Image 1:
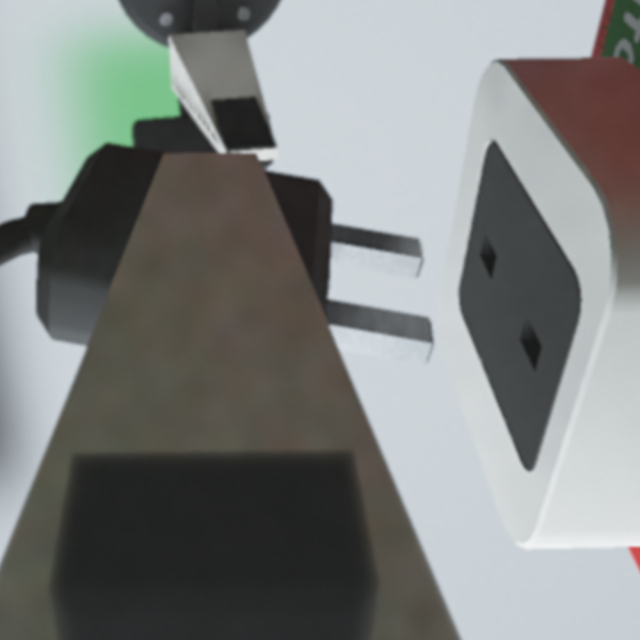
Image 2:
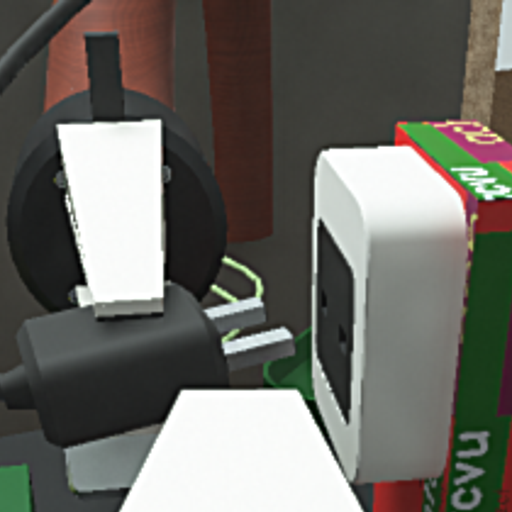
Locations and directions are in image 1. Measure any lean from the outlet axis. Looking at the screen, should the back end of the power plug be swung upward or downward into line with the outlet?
downward
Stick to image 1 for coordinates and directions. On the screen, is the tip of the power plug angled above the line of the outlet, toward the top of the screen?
No
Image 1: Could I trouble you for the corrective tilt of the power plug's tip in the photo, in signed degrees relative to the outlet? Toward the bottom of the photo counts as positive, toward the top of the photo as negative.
-11°
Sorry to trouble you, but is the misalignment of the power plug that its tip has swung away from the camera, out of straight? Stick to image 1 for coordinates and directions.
No
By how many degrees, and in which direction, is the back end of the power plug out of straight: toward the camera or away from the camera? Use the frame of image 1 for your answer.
3°, away from the camera
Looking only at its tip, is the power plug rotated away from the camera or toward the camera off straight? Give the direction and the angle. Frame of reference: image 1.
Toward the camera, 3°
